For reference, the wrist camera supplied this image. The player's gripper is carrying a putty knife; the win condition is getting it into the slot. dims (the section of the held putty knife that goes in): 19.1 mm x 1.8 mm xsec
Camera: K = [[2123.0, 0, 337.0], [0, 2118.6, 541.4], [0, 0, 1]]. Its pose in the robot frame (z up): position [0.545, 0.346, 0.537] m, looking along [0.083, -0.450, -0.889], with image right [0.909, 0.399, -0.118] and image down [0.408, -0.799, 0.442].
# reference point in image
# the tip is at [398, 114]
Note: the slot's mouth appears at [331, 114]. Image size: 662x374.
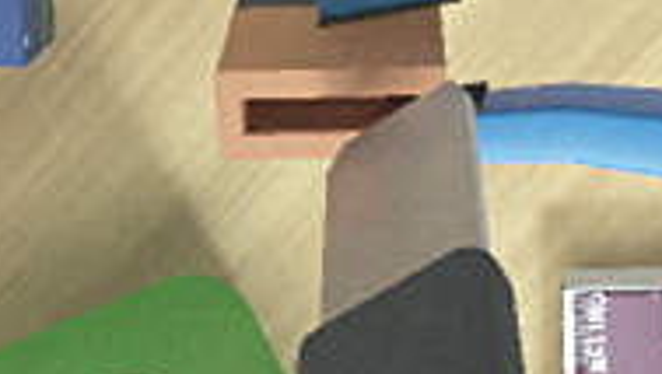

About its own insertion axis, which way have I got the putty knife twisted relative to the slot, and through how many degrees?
Counterclockwise, through 31 degrees.
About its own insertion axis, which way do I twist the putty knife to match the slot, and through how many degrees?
Clockwise, through 31 degrees.
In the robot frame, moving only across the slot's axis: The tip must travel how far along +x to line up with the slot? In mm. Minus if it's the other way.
-7
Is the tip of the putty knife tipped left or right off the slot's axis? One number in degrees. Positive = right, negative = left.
-1
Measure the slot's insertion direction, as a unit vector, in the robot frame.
[-0.09, -0.03, -1.00]
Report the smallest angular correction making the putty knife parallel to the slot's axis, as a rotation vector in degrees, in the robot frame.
[-4, -3, 0]
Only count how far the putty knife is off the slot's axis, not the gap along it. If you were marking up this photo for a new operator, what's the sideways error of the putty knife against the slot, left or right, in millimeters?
Right, 8 mm
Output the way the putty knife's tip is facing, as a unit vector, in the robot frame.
[-0.13, 0.04, -0.99]
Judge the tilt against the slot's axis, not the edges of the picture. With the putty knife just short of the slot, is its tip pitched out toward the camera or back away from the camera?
Out toward the camera
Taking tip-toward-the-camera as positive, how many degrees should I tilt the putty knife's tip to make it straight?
-5 degrees
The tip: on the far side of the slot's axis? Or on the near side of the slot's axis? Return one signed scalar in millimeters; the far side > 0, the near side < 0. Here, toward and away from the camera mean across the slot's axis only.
-1
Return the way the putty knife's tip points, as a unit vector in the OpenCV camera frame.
[0.01, -0.53, 0.85]
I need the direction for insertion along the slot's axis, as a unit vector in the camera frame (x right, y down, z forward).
[0.02, -0.45, 0.89]
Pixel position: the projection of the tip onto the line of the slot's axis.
[330, 121]
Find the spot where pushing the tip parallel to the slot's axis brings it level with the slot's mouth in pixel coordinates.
[398, 107]
